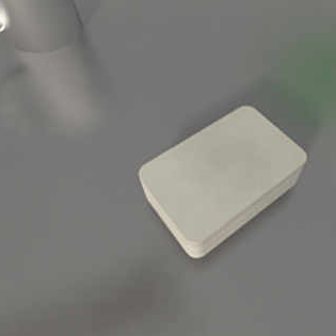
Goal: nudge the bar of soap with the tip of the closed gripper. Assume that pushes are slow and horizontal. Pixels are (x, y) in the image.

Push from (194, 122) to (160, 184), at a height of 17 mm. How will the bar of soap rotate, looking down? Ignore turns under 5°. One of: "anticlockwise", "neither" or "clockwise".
anticlockwise

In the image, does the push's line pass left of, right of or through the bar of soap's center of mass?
Left of it

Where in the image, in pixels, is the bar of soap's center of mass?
(223, 175)

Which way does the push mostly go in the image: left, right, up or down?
down
